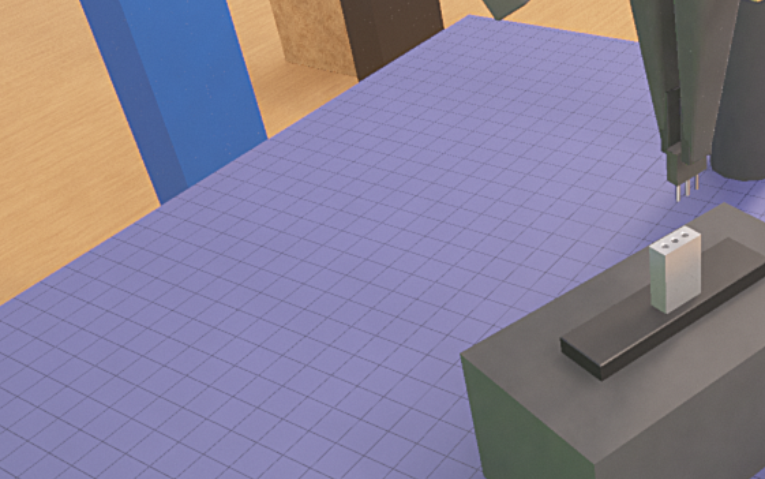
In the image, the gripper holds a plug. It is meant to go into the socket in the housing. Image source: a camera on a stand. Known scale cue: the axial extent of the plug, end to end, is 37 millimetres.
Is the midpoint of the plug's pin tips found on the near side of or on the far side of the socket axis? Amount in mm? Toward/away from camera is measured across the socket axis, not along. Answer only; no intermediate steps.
far side, 36 mm
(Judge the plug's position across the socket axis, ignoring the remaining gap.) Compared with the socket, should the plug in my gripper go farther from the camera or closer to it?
It should go closer to the camera.
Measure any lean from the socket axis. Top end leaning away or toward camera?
toward
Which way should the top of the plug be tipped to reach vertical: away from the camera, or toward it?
away
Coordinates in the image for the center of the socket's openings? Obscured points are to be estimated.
(675, 240)
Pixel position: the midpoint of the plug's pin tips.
(687, 194)
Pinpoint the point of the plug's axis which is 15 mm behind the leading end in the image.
(687, 174)
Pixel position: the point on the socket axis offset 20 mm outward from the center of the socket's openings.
(674, 211)
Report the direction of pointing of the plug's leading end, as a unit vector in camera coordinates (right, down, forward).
[0.09, 0.74, 0.67]
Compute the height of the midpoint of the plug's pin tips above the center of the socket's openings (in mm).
9 mm
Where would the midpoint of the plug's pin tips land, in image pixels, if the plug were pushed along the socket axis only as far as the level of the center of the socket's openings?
(687, 207)
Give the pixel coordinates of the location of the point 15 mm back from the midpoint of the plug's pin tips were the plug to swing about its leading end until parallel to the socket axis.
(687, 172)
